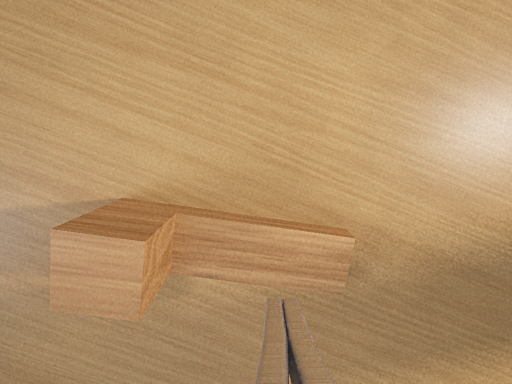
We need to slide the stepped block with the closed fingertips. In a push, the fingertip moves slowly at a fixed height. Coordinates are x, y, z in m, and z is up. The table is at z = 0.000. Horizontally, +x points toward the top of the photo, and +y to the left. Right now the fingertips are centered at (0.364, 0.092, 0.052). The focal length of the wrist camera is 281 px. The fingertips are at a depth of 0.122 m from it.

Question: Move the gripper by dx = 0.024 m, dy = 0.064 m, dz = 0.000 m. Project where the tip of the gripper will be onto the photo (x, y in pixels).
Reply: (129, 262)

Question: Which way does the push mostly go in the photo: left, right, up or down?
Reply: left

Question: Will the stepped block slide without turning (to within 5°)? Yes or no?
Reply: Yes
